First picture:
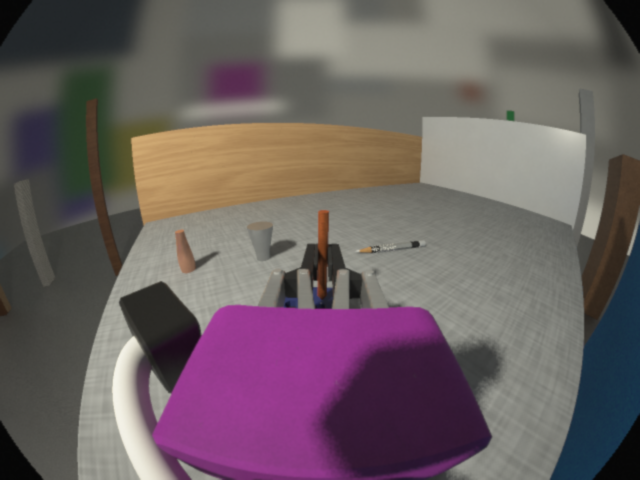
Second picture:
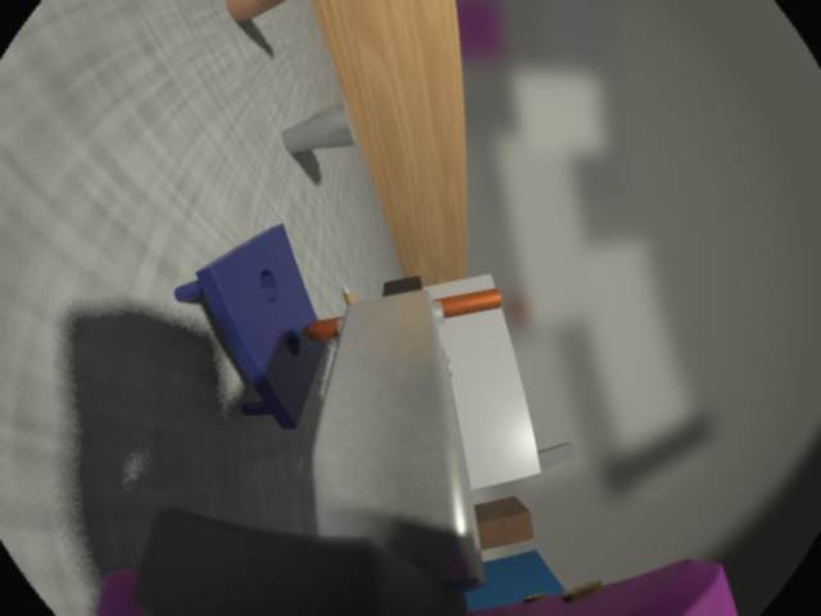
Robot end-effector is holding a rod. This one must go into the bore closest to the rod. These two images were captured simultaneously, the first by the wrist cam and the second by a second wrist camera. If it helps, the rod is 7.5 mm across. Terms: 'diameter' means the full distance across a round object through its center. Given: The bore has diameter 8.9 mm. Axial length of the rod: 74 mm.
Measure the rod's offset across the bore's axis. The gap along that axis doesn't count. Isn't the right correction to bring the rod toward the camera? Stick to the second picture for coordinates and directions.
Yes

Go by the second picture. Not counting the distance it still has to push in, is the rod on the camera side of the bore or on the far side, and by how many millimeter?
On the far side, 7.4 mm.

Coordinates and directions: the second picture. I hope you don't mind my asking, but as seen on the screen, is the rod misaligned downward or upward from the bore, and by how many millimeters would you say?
Upward, 2.6 mm
